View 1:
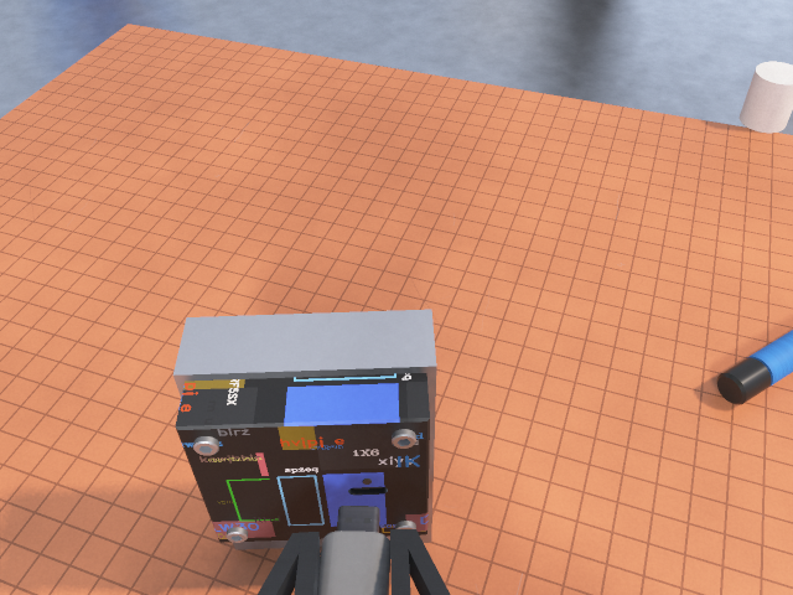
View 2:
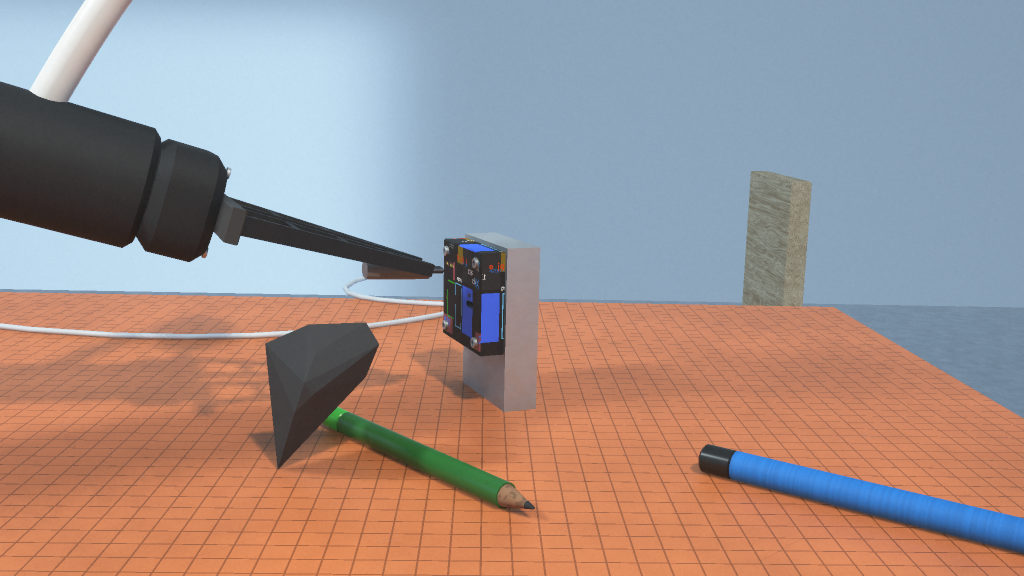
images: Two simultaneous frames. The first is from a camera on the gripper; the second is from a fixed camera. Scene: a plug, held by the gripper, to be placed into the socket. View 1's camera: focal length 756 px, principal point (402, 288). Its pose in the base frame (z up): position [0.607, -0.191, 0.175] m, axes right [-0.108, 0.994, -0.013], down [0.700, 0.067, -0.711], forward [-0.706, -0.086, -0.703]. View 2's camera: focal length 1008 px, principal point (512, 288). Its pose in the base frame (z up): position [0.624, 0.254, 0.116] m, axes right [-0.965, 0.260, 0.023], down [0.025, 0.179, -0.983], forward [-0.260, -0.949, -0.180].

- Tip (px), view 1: (359, 508)
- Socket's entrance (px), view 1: (368, 490)
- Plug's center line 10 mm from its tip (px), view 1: (355, 555)
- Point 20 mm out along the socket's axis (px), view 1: (368, 575)
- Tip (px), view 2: (441, 269)
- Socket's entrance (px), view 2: (469, 304)
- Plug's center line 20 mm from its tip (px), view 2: (400, 269)
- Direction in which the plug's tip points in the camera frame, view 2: [0.94, -0.01, 0.34]
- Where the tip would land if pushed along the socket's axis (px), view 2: (469, 268)
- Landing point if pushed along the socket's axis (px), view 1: (359, 448)
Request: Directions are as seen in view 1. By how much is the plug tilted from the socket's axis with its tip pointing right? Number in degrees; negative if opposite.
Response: 4
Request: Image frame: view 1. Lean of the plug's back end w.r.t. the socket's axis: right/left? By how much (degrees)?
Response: 4° left
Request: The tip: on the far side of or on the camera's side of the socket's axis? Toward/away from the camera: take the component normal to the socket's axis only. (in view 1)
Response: Camera's side
